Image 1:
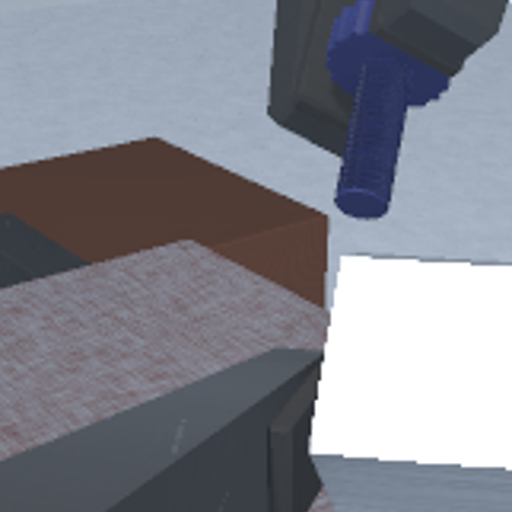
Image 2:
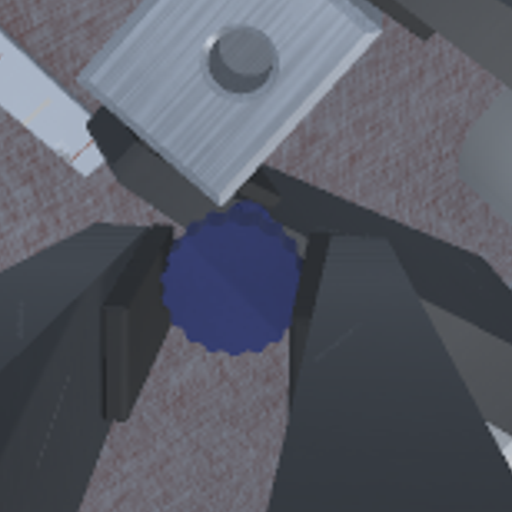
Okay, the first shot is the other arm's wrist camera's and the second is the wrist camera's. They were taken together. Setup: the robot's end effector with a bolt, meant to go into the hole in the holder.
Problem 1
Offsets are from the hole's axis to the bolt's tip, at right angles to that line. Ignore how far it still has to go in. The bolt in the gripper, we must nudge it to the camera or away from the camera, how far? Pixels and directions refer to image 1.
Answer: Away from the camera, 10.6 mm.

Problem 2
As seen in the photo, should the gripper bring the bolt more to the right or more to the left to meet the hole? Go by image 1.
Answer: It should bring it more to the right.

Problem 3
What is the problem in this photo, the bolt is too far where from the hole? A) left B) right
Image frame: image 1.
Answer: A

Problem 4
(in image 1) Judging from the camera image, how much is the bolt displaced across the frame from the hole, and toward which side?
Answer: 15.1 mm toward the left
